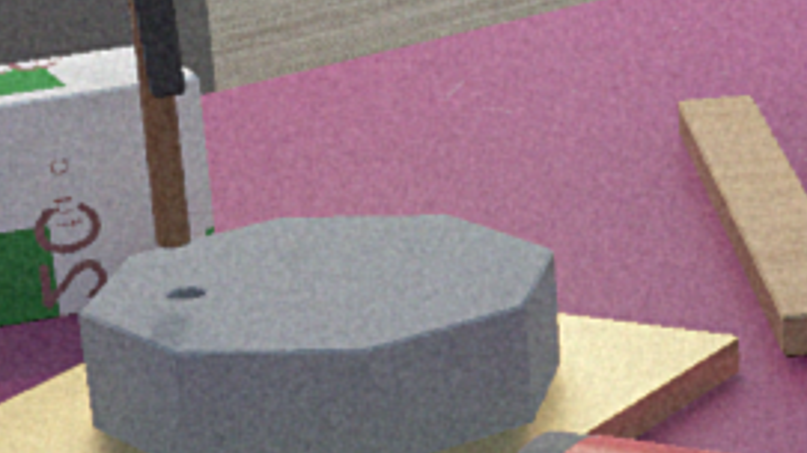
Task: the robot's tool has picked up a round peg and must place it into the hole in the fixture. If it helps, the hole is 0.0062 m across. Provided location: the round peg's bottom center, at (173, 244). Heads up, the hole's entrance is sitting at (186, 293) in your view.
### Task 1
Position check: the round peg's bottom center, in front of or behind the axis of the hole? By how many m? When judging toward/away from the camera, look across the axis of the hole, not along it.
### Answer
0.0041 m in front
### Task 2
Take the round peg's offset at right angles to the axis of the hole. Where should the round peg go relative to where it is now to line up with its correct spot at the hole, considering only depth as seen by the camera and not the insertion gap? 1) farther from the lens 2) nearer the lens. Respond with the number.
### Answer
1
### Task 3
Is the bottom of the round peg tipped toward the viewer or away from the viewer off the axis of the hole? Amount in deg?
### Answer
0°
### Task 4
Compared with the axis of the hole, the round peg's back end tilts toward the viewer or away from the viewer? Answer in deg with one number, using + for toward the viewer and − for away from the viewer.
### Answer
0
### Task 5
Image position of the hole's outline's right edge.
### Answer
(205, 291)
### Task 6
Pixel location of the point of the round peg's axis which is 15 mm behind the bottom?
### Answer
(163, 151)
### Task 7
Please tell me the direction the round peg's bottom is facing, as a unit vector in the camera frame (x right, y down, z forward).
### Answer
[0.05, 0.93, 0.36]
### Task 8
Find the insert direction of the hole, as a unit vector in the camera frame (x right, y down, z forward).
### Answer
[0.05, 0.93, 0.36]
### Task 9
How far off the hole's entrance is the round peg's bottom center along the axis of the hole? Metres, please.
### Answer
0.0095 m
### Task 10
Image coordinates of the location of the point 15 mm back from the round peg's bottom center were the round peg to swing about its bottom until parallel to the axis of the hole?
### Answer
(163, 151)
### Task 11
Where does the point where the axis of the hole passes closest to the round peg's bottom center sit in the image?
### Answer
(179, 236)
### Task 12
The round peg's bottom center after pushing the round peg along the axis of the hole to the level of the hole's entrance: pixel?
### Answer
(180, 301)
